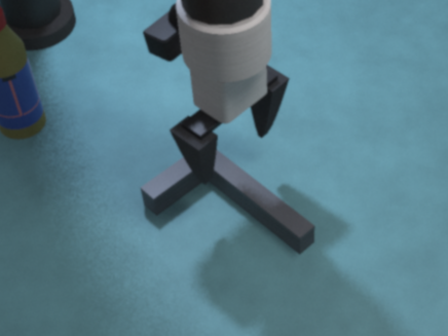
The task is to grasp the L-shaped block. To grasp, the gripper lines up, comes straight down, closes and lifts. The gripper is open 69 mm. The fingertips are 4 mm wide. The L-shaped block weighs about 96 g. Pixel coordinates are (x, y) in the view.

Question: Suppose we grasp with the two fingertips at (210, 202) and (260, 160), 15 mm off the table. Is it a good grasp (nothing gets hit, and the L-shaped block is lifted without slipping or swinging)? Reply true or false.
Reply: true
